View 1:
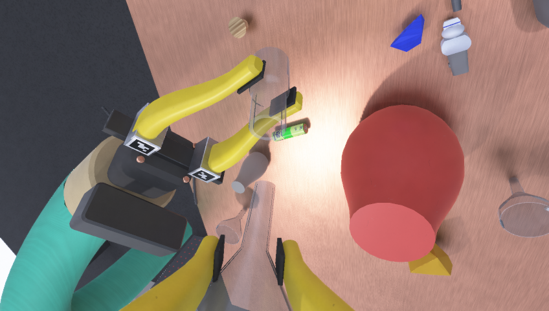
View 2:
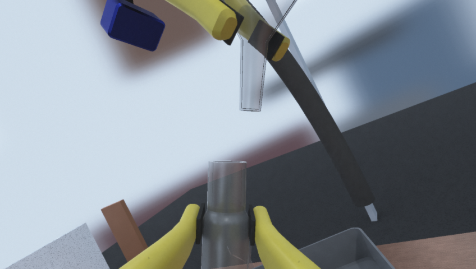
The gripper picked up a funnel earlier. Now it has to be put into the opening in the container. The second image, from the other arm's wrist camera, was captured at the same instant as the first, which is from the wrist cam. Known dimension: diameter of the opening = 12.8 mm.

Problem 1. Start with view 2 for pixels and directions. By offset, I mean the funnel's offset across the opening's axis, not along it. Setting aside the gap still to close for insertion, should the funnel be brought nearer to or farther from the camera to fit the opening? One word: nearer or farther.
farther

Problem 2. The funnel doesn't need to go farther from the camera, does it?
Yes, it does.

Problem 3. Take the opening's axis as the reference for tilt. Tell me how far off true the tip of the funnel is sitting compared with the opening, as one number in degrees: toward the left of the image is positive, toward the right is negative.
2°

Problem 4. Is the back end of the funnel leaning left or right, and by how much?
Right, 2°

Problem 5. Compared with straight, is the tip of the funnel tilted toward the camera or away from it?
The tip is tilted 11° away from the camera.

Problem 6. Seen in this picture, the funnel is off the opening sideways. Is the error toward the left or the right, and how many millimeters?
Toward the right, 9.0 mm

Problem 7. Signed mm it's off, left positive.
-9.0 mm
